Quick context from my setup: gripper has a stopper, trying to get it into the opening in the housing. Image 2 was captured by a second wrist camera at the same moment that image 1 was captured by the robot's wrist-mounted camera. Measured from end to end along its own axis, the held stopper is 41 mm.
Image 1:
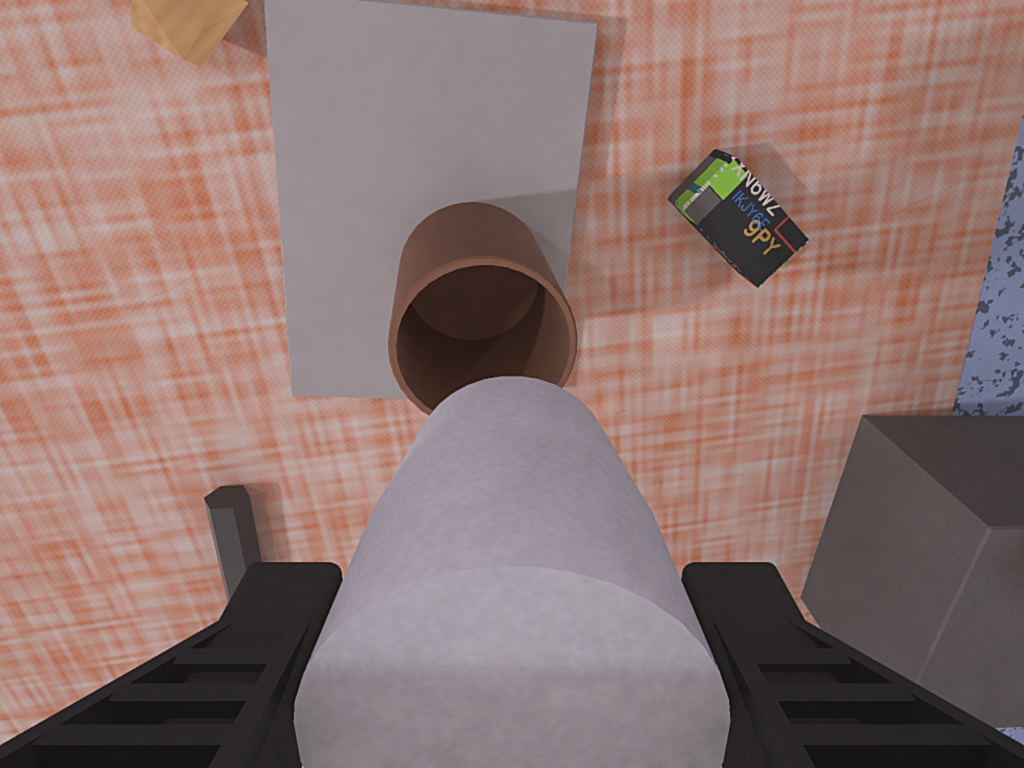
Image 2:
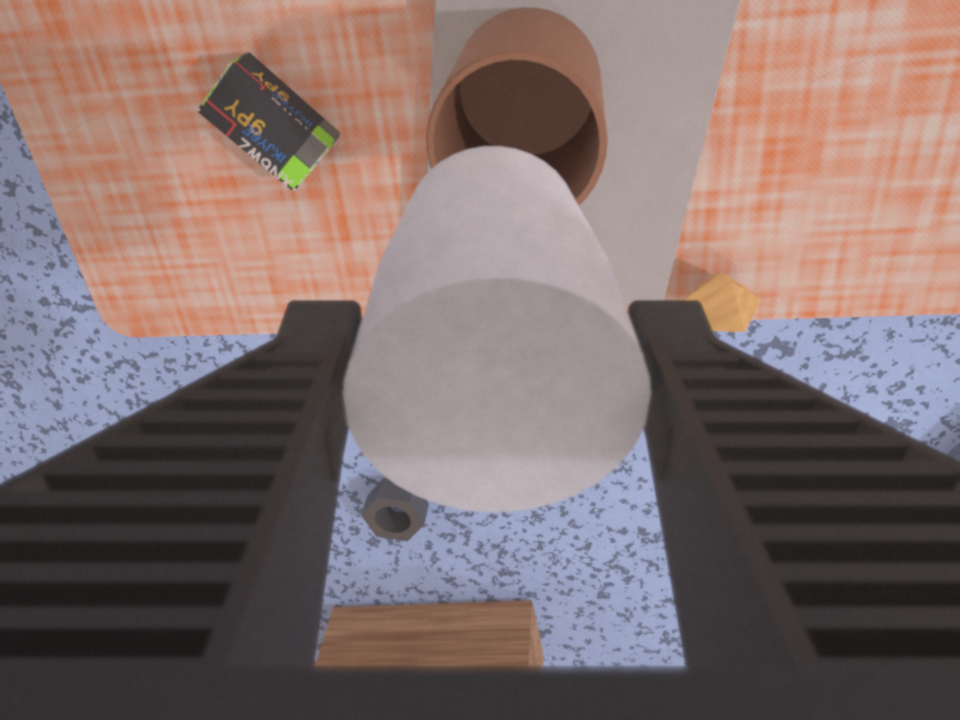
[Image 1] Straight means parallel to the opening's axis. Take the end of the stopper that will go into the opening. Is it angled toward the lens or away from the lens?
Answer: Away from the lens
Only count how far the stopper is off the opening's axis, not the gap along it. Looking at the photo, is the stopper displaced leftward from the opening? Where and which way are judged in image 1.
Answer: No
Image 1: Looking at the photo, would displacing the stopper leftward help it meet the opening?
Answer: Yes
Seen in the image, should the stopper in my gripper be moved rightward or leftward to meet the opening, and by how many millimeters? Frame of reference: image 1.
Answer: Leftward, 1.2 mm
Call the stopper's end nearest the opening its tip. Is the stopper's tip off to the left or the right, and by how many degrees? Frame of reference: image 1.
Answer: The right, 5°
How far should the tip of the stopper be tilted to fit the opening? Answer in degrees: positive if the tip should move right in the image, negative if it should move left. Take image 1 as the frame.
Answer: -5°
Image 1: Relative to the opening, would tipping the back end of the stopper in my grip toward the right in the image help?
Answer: Yes
